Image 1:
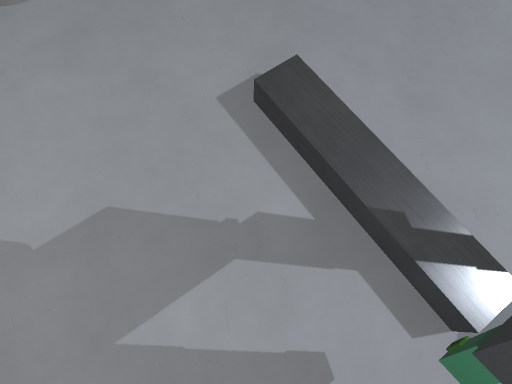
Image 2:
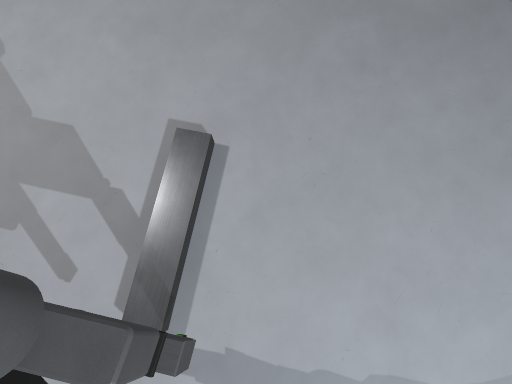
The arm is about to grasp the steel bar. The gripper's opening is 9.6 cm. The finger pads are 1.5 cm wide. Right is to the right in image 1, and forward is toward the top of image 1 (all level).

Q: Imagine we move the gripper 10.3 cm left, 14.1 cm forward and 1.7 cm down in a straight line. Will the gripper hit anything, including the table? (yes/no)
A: no
